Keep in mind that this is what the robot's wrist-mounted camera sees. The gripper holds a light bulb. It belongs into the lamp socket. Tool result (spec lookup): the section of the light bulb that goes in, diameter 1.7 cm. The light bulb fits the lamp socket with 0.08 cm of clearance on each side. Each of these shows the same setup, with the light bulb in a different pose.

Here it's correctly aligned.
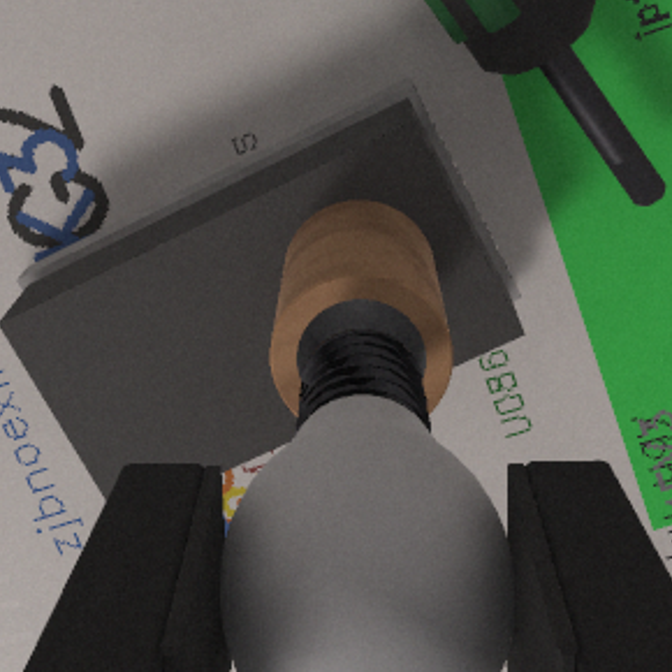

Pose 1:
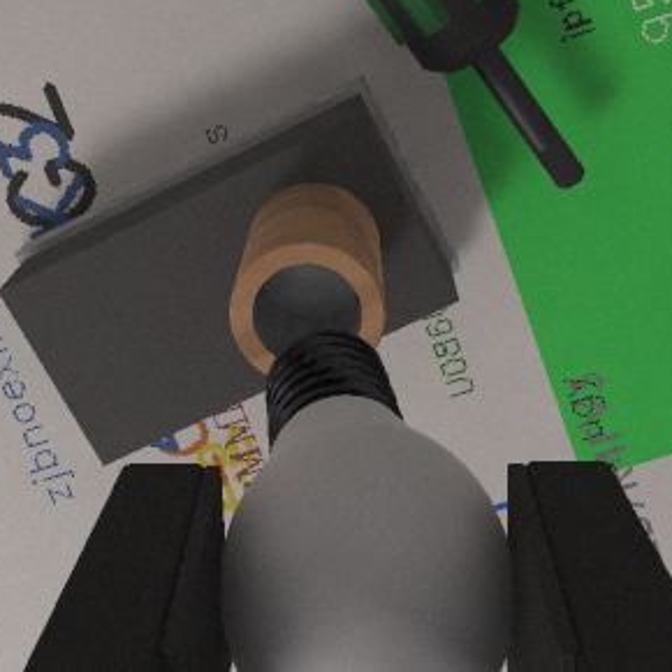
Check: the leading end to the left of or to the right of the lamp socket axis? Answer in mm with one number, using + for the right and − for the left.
3.5
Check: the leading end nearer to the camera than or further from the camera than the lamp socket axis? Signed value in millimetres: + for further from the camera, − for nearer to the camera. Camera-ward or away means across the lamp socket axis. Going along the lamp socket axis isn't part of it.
-4.8
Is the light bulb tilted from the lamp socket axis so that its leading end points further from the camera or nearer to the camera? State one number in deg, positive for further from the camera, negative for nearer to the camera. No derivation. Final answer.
1
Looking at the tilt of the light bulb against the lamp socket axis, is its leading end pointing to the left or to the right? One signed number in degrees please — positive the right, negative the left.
-8
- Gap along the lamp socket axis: 28.5 mm

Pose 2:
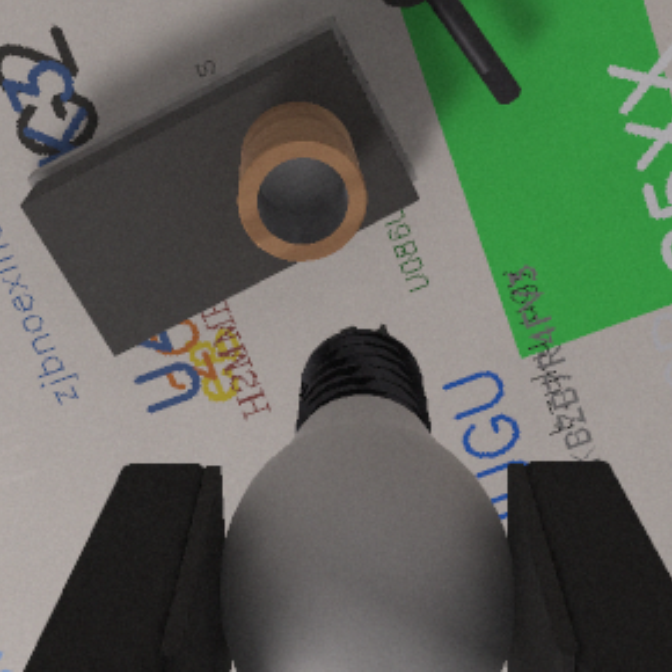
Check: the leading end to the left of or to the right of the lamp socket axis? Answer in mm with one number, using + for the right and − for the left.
5.0
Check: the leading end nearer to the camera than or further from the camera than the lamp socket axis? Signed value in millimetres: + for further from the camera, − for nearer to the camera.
3.2
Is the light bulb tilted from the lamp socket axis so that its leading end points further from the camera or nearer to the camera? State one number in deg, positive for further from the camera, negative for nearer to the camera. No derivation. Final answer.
1
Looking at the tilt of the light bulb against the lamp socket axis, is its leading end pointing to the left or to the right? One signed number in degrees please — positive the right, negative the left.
5
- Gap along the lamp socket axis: 62.7 mm

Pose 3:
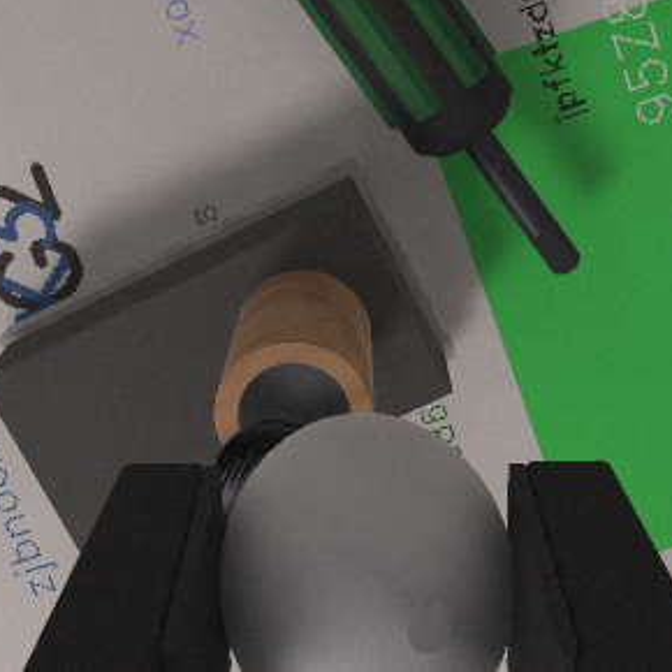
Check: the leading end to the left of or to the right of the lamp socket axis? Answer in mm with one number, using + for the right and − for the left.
-2.6
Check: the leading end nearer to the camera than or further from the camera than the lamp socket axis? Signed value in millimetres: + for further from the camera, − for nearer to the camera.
-5.0
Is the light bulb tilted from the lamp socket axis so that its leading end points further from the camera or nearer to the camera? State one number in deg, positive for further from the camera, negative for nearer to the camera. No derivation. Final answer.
23
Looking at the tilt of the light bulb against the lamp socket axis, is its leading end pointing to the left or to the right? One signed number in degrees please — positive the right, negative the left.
-18
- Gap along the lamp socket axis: 25.9 mm

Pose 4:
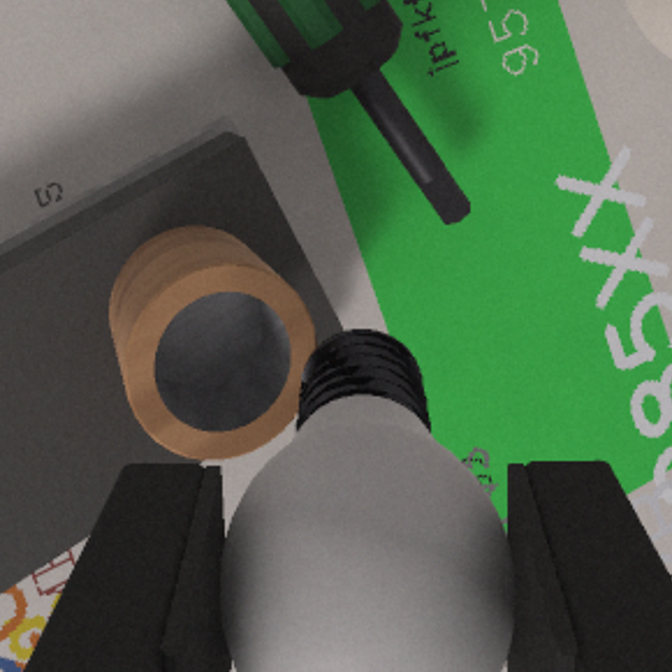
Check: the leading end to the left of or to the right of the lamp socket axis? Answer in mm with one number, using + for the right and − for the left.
18.4
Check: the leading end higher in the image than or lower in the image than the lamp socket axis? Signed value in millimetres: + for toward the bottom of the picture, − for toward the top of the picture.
3.7
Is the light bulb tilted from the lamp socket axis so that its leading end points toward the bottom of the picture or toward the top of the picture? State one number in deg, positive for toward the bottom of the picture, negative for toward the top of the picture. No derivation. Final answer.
-12
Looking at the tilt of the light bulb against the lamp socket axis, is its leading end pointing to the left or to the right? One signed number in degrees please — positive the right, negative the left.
18
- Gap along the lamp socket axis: 3.0 mm

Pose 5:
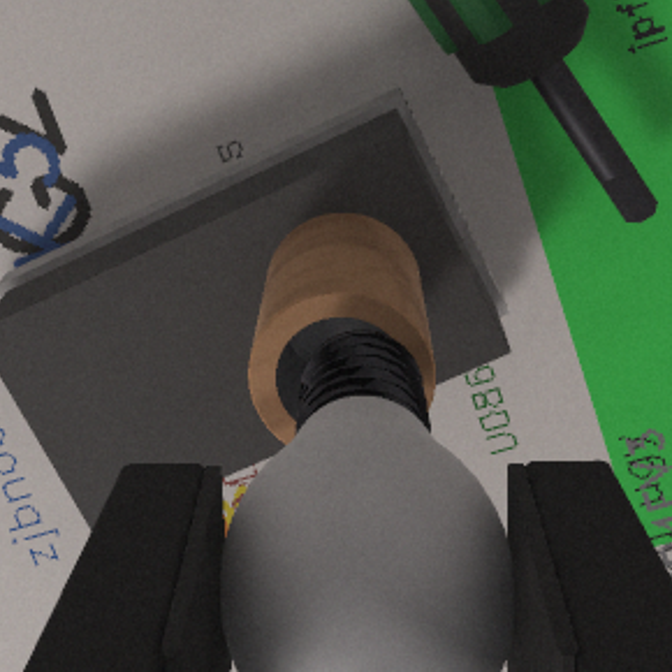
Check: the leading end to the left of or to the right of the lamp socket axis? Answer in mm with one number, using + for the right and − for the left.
2.7
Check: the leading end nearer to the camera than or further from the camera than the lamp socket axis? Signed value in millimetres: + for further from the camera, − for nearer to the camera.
-0.7
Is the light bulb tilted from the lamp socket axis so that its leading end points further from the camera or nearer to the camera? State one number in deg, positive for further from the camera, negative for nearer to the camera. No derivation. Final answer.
0
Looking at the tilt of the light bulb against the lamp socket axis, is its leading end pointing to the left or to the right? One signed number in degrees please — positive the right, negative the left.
0
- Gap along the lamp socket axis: 2.6 mm
